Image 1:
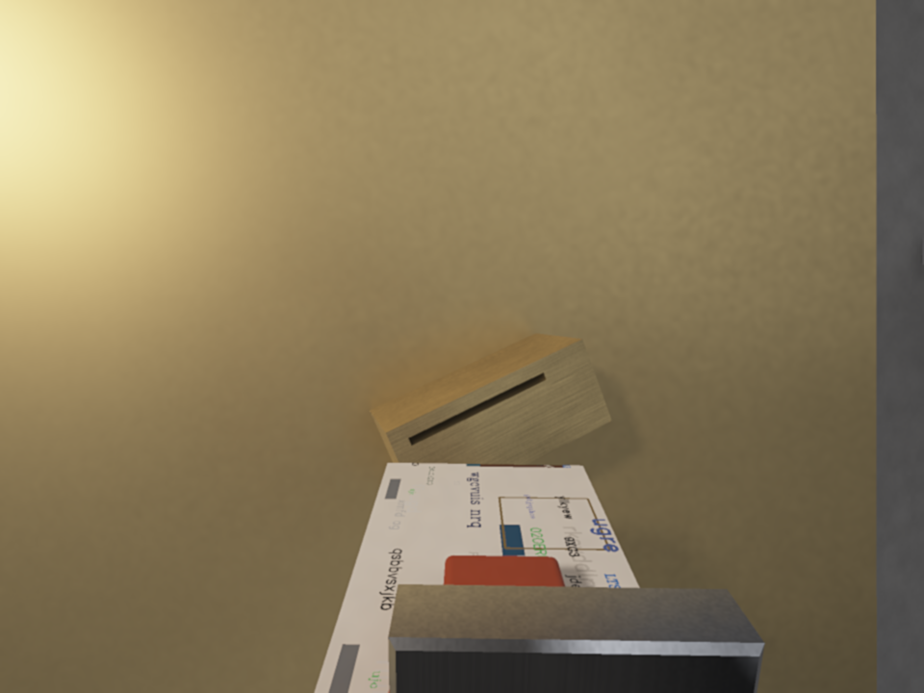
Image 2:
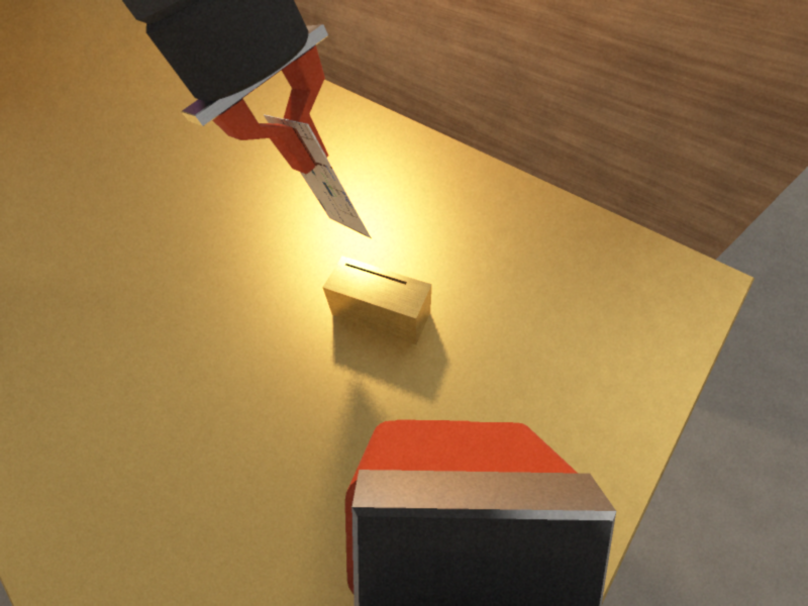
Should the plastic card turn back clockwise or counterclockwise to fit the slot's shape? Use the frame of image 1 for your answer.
counterclockwise

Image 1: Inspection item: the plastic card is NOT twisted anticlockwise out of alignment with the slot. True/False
True

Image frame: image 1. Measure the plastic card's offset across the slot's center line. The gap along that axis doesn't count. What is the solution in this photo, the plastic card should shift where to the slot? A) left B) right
B

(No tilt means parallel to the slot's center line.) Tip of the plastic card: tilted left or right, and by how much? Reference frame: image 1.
Right by 17°

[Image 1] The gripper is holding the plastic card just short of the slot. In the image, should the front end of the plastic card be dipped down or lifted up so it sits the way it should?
down

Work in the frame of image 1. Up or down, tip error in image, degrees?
Up 9°

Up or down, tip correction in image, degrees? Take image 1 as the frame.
Down 9°

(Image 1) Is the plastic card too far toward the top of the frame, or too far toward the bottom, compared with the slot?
Too far toward the bottom

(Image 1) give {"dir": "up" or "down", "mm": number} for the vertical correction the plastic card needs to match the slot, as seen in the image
{"dir": "up", "mm": 7}
